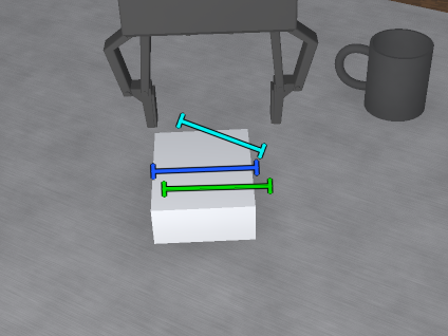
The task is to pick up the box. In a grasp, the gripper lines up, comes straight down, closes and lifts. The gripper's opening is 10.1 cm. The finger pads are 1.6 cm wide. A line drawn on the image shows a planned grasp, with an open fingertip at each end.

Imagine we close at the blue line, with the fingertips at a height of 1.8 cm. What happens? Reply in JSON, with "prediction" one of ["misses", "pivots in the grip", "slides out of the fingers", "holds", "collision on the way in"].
{"prediction": "holds"}
